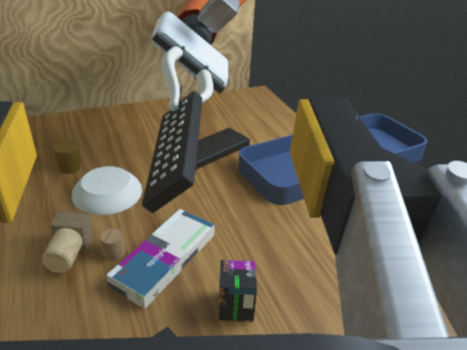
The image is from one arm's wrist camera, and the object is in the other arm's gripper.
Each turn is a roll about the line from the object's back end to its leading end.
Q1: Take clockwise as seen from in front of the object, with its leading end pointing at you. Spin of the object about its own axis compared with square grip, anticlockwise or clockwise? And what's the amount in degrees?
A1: 5.6° clockwise
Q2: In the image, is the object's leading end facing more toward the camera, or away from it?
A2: Toward
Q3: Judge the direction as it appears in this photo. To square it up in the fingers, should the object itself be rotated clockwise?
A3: No
